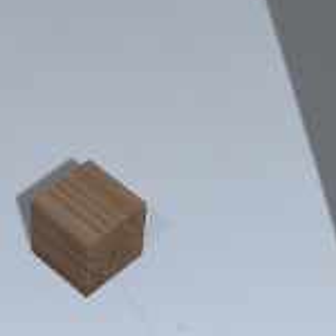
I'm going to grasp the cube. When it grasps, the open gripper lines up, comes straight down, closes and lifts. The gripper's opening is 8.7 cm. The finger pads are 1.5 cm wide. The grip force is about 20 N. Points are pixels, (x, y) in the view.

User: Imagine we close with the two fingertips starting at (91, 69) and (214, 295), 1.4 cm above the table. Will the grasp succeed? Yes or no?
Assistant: No
